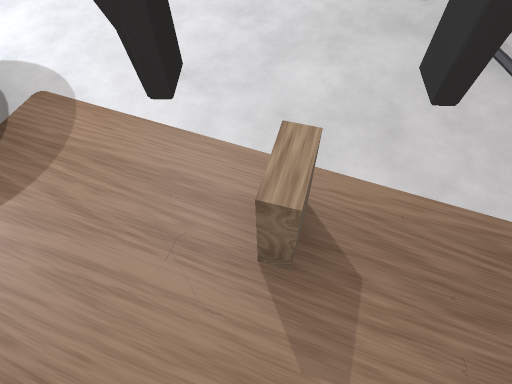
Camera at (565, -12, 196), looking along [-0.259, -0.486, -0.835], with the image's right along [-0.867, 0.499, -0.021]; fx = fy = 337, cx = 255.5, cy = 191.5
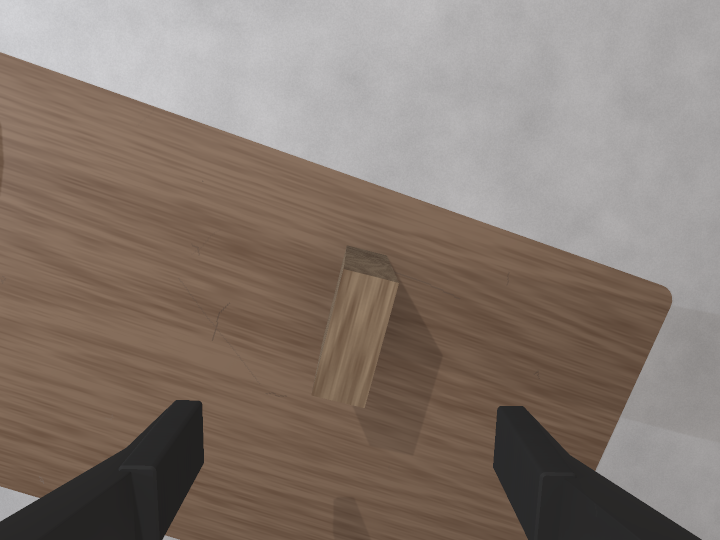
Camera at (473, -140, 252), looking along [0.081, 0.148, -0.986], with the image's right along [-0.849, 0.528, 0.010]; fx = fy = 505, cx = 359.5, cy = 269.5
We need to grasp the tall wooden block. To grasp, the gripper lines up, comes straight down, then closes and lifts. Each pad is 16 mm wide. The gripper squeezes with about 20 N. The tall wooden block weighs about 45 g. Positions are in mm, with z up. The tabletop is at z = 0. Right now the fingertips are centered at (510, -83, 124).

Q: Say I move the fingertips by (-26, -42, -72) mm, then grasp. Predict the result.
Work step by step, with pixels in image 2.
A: Open fingertips: (251, 227) and (450, 232)
Their height above the table: 52 mm
Way in: clear.
Between the pads: nothing. They close 4 mm to the side of it.
Answer: The fingers miss it, and close on air.
